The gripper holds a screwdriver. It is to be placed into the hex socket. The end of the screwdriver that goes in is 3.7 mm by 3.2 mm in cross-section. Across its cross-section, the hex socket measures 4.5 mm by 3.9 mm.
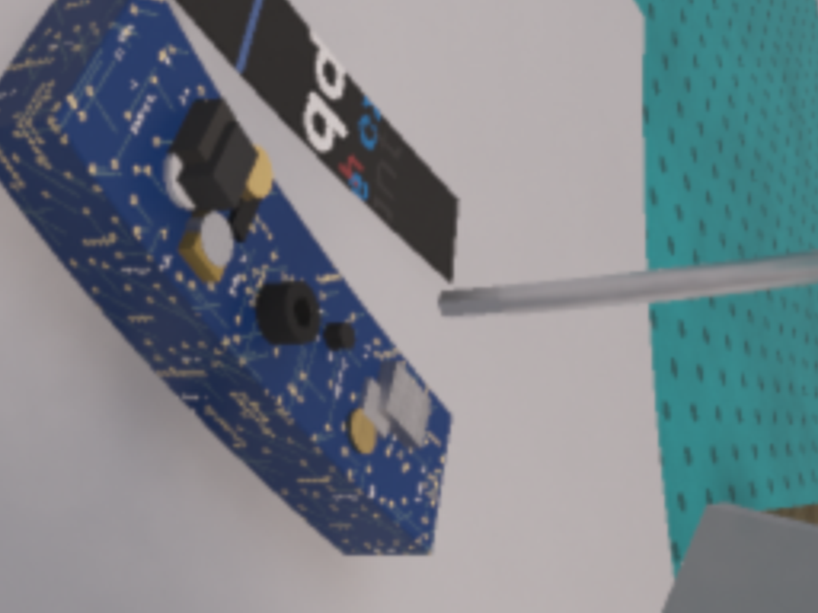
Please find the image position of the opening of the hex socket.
(303, 312)
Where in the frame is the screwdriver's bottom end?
(444, 304)
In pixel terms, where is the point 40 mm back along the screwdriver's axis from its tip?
(726, 277)
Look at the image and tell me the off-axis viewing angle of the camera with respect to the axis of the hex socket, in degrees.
54.4 degrees
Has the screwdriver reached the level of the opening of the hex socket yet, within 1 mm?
No
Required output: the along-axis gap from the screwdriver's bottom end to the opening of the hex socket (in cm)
2.30 cm
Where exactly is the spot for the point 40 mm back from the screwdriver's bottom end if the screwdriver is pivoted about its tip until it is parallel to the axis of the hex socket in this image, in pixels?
(743, 268)
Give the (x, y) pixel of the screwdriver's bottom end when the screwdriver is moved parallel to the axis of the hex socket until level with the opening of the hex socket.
(301, 316)
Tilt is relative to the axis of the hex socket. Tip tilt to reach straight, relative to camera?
9.2° toward the camera.
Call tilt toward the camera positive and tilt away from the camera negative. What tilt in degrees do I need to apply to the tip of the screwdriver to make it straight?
+9.2°
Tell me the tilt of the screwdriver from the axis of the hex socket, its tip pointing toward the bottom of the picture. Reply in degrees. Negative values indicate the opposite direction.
-1.0
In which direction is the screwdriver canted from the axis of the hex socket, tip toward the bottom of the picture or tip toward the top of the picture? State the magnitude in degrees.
Up, 1.0 degrees
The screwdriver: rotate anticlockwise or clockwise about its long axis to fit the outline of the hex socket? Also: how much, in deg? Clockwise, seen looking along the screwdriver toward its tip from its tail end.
Hard to tell from this view: probably between 42.0 degrees clockwise and 7.0 degrees anticlockwise. I'd look again from closer, or from another side.
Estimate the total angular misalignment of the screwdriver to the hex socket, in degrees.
9.3 degrees
